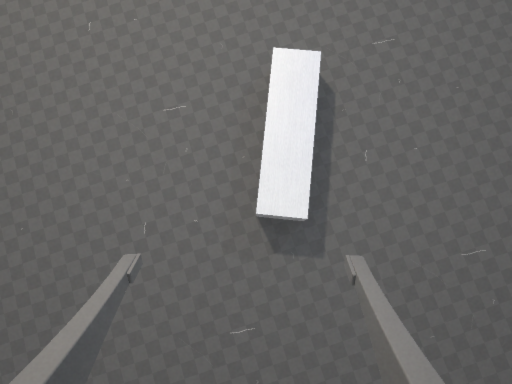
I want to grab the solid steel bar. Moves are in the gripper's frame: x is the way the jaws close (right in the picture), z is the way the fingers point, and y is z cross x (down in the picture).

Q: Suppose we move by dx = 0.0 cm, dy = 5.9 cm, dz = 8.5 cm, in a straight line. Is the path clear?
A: No

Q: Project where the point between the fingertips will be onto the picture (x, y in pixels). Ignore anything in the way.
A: [251, 252]

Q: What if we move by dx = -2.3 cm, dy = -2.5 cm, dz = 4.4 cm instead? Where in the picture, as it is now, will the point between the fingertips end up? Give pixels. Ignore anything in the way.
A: [204, 173]

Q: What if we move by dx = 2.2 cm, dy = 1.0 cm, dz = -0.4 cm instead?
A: [290, 281]
